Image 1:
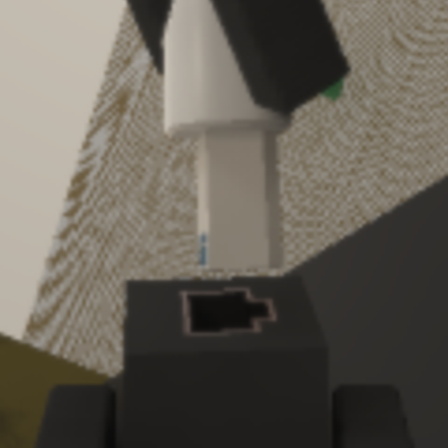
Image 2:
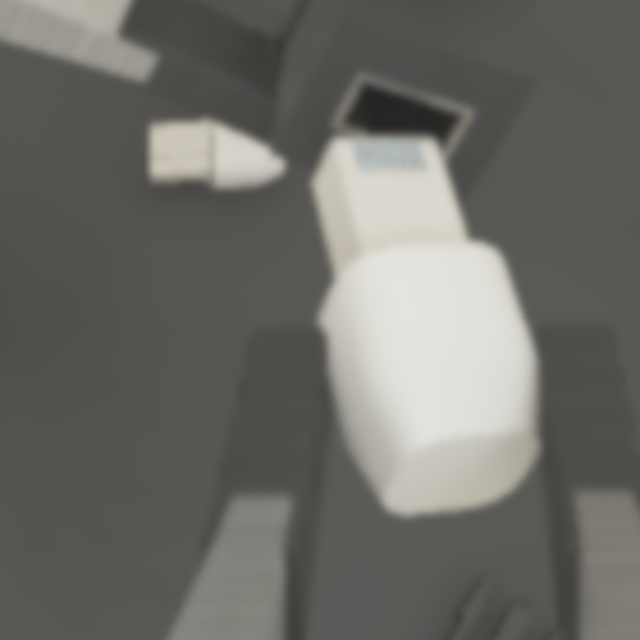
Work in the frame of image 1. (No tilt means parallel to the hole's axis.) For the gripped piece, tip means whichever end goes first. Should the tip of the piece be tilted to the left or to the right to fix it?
The tip should be tilted to the left.
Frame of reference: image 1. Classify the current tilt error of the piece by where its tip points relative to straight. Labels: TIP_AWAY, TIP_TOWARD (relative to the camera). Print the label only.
TIP_TOWARD
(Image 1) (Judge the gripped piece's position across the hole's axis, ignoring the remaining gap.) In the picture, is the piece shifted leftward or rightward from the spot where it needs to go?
It's shifted rightward.
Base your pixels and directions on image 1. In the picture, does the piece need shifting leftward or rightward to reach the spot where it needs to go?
It needs shifting leftward.
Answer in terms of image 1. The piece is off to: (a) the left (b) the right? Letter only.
b
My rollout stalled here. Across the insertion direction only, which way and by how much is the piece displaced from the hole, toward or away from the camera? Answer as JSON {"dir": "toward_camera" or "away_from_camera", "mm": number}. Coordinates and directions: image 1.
{"dir": "toward_camera", "mm": 2.3}
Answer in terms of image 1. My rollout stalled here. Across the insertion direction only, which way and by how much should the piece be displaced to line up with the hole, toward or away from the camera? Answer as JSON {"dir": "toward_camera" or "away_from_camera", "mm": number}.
{"dir": "away_from_camera", "mm": 2.3}
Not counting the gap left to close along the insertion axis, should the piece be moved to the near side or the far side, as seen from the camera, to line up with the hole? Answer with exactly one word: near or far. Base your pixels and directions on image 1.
far
